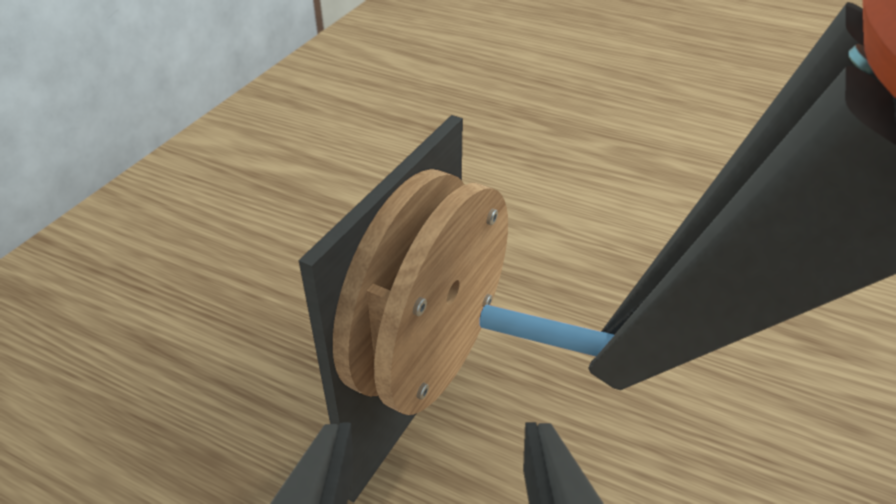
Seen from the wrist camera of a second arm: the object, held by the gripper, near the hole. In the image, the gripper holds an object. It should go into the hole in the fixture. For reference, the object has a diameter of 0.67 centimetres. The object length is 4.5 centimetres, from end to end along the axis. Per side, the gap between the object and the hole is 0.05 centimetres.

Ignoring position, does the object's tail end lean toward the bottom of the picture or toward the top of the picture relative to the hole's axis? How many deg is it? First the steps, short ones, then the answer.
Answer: Tip at (483, 316)
30 mm back along its center line: (588, 341)
If it were straight, that would be at (583, 357)
The difference has a component of 16.2 px toward the top of the picture
At about 3.77 px/mm, that's 16.2 / 3.77 = 4.3 mm
Its tail end leans asin(4.3 / 30) = 8° that way, so its tip points toward the bottom of the picture
Answer: Up, 8°
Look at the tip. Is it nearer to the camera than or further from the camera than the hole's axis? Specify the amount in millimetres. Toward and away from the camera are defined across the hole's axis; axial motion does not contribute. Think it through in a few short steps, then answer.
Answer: Tip at (483, 316), hole at (453, 292)
Gap along the axis ≈ 11.9 mm
Pushed straight in, it lands at (446, 300)
Its miss has a component of 3.3 px nearer to the camera
Scale that way ≈ 1.16 px/mm
Offset = 3.3 / 1.16 = 2.8 mm
Answer: Nearer, 2.8 mm
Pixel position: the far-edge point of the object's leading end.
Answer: (486, 317)
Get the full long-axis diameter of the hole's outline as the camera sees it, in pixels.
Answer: 27 px
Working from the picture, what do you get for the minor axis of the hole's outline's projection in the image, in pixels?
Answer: 9 px
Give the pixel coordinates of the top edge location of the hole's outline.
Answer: (458, 280)
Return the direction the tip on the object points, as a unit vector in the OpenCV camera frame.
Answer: [-0.92, -0.20, 0.35]
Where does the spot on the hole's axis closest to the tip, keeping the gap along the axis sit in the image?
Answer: (489, 307)
